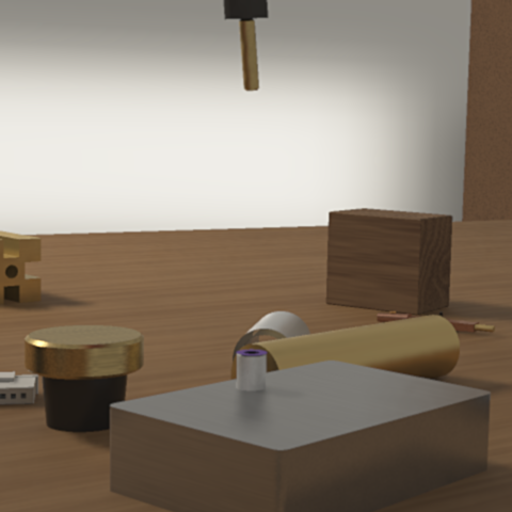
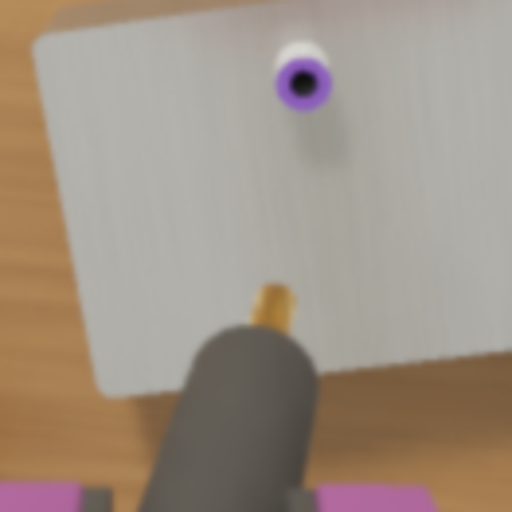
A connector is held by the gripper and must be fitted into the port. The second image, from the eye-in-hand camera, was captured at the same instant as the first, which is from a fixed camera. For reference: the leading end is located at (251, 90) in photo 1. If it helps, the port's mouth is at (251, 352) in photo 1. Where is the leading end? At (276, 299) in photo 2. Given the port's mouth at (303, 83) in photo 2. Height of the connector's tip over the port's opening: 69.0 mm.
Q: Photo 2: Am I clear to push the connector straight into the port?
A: Not yet. Tilt the connector's tail end 6.5° to the right, pivoting on its leading end. Move the connector 0.43 cm to the right and 0.36 cm toward the top of the picture. Then push it straight in.
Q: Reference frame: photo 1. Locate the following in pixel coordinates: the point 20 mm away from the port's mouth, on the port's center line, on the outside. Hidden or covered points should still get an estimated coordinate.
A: (253, 278)
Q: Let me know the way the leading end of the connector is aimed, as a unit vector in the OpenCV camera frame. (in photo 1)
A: [0.03, 0.98, 0.20]
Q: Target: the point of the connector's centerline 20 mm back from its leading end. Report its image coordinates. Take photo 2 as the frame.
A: (250, 395)
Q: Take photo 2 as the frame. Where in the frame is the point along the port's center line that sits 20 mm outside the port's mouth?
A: (307, 122)
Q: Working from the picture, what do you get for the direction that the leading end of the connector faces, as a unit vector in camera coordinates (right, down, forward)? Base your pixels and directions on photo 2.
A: [0.16, -0.29, 0.94]
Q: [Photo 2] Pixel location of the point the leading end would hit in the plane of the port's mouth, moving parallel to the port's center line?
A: (272, 108)
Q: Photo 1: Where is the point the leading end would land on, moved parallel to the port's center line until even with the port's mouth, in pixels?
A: (246, 356)
